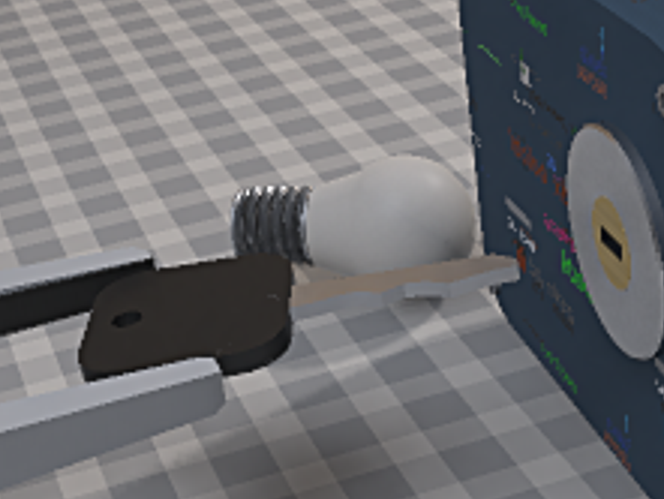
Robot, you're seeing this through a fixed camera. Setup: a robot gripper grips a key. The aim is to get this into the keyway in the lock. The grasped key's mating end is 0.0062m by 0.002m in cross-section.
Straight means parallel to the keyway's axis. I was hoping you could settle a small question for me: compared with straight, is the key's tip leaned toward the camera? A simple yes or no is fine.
Yes

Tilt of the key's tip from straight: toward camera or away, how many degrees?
Toward, 17°

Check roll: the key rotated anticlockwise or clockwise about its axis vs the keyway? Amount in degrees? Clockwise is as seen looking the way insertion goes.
Unclear from this view: probably between 21° clockwise and 7° anticlockwise. A closer look or another angle would help.

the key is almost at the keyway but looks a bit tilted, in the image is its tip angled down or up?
its tip is angled down.

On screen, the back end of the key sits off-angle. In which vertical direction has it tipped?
Up

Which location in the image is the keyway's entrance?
[611, 243]

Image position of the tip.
[518, 268]

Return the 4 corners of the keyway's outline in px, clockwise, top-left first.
[600, 224], [621, 244], [622, 263], [601, 242]

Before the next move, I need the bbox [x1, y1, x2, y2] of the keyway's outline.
[600, 224, 622, 263]

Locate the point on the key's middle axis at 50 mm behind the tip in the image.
[131, 329]

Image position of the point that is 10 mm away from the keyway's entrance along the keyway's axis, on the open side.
[536, 261]

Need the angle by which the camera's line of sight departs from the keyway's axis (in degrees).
71°

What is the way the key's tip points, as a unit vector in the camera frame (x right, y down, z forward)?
[0.98, -0.15, -0.11]

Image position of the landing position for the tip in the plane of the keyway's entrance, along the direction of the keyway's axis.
[610, 246]

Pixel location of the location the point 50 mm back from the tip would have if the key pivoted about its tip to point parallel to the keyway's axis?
[126, 364]

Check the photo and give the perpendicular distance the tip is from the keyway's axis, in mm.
0.9 mm
